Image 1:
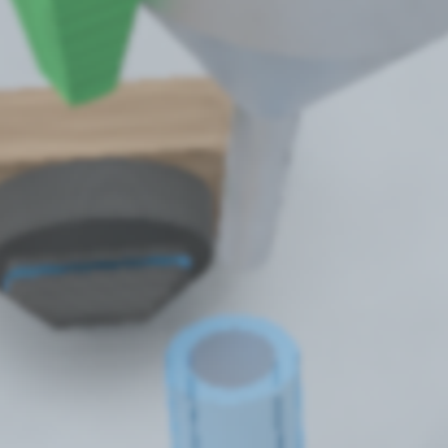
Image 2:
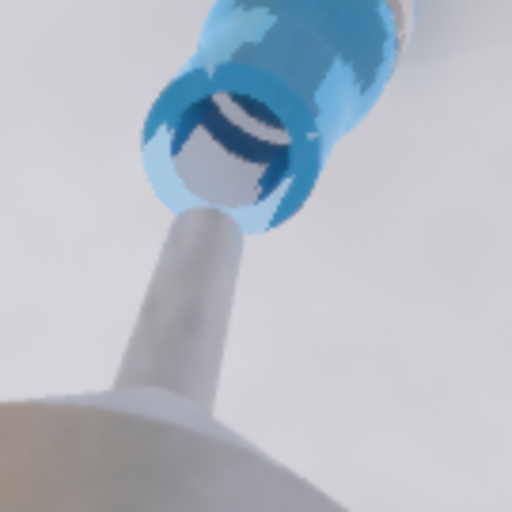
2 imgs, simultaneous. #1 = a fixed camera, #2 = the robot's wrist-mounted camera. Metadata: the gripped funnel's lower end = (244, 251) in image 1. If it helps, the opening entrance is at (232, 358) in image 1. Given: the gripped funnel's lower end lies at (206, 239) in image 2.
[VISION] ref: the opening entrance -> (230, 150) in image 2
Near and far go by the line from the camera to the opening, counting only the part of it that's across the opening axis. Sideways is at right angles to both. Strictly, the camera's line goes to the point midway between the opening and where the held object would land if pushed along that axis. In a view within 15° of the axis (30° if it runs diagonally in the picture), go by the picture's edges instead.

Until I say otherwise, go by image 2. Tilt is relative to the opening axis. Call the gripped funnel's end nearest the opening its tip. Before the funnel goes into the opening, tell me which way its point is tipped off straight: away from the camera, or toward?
Toward
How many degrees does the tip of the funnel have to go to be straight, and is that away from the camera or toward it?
9°, away from the camera
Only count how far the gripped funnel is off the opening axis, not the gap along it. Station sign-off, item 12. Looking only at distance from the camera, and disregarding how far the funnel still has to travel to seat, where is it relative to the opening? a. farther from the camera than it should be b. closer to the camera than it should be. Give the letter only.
a
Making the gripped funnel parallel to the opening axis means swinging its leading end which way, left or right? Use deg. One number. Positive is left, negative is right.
-8
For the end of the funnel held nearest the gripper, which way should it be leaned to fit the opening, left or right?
left
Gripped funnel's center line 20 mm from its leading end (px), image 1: (261, 146)
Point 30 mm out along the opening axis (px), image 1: (220, 185)
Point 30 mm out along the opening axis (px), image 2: (164, 252)
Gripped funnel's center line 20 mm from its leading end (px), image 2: (171, 365)
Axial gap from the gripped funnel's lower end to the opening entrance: 19.6 mm
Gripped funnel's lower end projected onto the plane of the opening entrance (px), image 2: (245, 173)
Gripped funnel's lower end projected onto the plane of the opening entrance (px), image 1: (251, 363)
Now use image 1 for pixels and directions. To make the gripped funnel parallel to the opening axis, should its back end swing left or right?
Left
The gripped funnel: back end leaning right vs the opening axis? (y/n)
Yes
